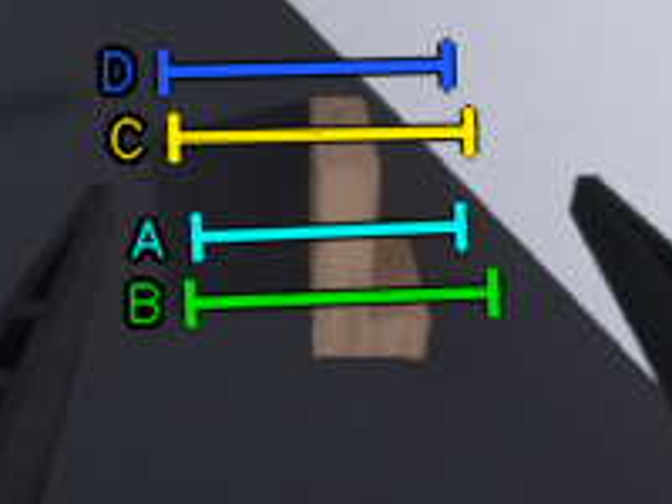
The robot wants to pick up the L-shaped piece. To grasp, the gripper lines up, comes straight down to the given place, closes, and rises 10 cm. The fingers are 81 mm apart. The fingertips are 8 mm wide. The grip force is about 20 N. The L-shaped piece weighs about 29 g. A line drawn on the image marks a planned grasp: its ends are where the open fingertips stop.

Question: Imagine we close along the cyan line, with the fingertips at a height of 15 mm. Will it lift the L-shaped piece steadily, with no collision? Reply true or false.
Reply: true
